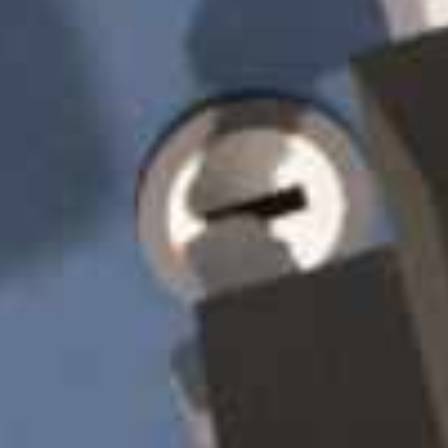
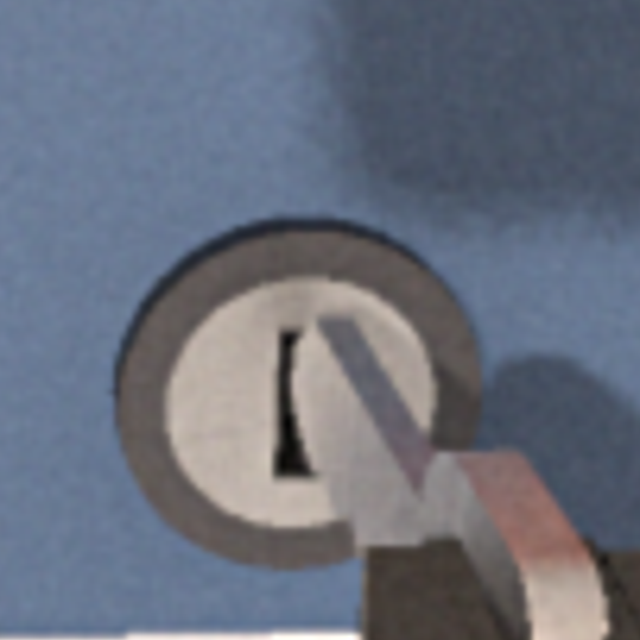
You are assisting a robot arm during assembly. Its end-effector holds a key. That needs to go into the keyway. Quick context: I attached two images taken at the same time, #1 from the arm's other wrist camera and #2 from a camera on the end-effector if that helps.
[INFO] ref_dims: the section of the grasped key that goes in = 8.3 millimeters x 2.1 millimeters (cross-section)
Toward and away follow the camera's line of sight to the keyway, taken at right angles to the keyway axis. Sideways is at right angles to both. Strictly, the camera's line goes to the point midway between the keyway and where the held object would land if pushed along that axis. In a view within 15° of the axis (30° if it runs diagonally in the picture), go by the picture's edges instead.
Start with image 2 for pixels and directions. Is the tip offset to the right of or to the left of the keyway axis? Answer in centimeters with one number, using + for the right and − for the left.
0.13
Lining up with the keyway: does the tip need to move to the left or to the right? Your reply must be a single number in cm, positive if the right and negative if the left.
-0.13
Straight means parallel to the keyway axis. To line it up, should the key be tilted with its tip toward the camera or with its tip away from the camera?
Tilt it 4.6° with its tip away from the camera.
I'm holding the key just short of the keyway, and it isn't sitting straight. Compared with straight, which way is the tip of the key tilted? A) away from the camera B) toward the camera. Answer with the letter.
B
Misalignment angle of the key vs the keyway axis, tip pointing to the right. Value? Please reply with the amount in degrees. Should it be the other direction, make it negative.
-3.1
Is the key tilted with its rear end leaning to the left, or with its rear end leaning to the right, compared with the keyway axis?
right
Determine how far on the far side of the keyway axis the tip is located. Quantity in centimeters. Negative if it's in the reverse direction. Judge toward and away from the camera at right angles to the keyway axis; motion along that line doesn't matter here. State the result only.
-0.27
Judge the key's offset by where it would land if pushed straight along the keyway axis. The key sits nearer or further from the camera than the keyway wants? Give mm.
Nearer, 2.7 mm.
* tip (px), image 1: (225, 232)
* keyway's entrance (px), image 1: (255, 211)
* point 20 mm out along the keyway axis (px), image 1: (296, 298)
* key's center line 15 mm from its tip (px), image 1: (258, 280)
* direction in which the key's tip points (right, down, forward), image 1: [-0.02, -0.28, 0.96]
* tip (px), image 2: (313, 369)
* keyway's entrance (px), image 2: (300, 404)
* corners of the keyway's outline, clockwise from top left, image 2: (278, 328), (328, 327), (321, 479), (272, 480)
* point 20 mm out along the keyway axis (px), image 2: (358, 550)
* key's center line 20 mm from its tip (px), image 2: (406, 533)
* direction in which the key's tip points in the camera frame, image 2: [-0.10, -0.46, 0.88]
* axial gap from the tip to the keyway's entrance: 0.27 cm
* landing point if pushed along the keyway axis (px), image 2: (305, 351)
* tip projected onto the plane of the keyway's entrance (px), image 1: (220, 221)
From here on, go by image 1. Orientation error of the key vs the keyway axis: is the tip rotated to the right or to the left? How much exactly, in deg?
left, 3.5 deg
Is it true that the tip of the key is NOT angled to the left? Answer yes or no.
no
